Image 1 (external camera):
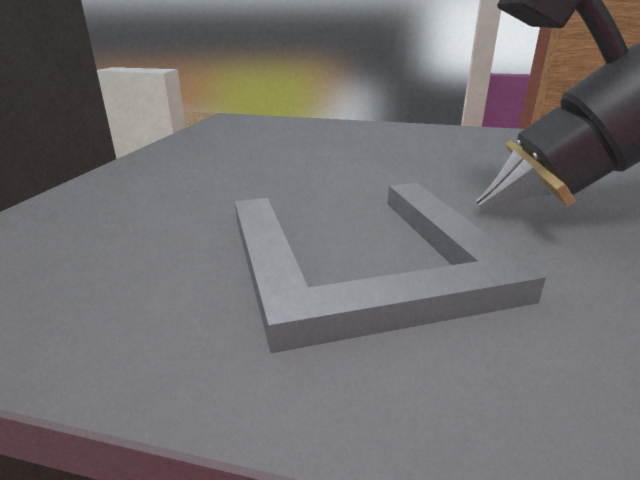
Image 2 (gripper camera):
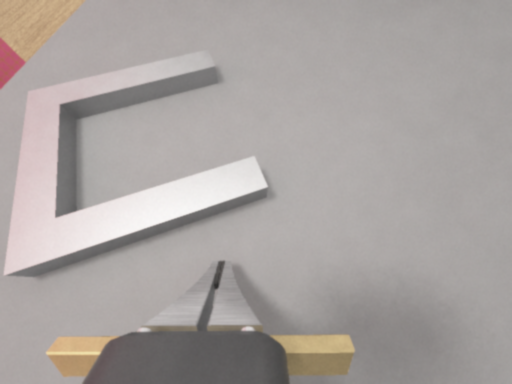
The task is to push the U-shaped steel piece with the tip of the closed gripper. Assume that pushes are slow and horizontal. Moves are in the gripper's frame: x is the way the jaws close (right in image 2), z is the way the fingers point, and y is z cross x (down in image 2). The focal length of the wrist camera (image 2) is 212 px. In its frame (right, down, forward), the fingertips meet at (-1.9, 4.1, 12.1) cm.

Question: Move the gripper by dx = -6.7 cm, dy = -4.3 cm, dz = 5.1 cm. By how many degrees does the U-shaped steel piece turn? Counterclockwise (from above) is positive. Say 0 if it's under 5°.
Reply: 0
